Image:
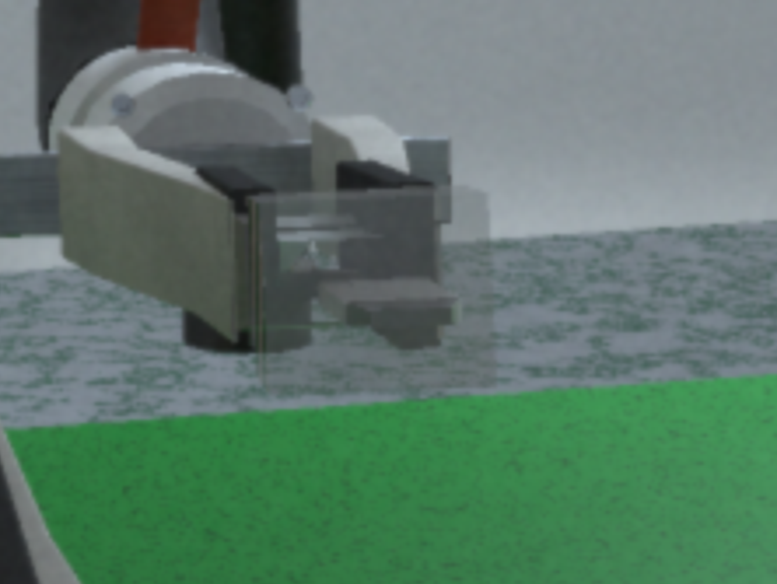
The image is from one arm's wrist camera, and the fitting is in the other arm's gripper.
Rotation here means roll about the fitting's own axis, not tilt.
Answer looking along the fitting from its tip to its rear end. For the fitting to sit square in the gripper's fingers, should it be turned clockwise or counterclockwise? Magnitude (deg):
clockwise, 0.8°
